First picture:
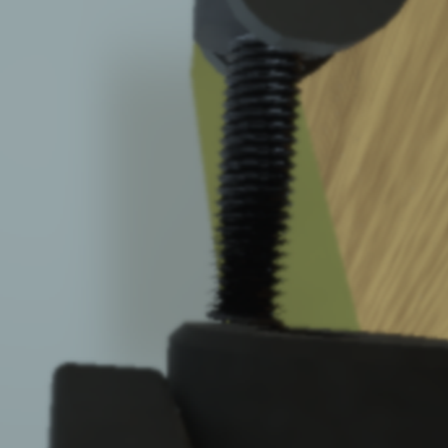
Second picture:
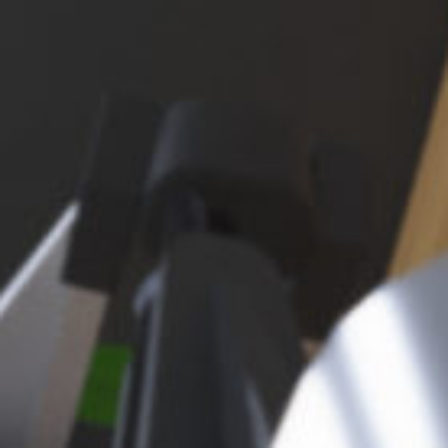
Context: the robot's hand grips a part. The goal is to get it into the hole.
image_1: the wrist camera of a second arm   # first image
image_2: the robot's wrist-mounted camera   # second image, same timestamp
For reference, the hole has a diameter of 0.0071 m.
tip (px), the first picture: (244, 322)
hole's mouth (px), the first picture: (306, 332)
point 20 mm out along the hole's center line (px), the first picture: (306, 59)
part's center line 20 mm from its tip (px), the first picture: (264, 61)
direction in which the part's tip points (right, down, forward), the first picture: [-0.12, 0.98, -0.18]
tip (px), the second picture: (187, 213)
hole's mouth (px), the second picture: (212, 234)
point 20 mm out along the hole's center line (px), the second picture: (205, 318)
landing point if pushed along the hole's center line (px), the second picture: (187, 212)
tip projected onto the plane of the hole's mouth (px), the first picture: (244, 326)

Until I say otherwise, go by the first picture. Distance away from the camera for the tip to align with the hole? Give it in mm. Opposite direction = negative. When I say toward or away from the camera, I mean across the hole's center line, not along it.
-1

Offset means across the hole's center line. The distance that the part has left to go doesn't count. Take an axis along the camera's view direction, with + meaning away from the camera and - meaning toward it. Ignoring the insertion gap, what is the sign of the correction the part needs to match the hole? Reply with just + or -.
-

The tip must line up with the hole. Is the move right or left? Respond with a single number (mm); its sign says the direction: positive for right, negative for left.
4

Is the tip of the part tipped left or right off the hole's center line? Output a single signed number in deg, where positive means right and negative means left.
-4

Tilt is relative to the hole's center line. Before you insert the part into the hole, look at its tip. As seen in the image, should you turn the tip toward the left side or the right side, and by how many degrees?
The right side, 4 degrees

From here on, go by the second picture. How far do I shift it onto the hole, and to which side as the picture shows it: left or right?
3 mm to the right
